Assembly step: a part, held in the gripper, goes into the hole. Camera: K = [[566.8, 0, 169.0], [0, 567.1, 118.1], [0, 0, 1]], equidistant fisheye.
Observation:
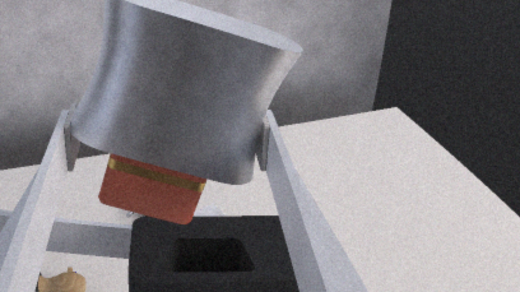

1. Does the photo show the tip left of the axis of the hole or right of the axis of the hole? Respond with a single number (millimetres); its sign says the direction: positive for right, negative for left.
-19.8

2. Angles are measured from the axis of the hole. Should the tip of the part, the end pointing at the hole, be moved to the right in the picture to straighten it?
Yes

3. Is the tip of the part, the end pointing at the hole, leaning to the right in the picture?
No

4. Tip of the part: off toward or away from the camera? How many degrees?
Toward, 5°

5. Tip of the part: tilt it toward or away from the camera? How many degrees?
Away, 5°

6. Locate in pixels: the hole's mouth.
[208, 254]

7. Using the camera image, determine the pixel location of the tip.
[144, 201]

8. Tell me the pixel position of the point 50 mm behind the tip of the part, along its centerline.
[196, 44]

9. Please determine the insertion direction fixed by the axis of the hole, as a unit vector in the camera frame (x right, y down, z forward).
[0.00, 0.90, 0.44]

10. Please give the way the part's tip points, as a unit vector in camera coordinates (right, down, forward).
[-0.29, 0.89, 0.35]

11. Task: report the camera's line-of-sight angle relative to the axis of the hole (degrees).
50°

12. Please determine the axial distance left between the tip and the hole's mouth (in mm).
20.0 mm

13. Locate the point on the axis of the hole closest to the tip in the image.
[211, 203]

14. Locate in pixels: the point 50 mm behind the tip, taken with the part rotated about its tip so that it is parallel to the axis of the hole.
[140, 40]

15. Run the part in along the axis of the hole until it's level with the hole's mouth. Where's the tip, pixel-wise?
[145, 252]
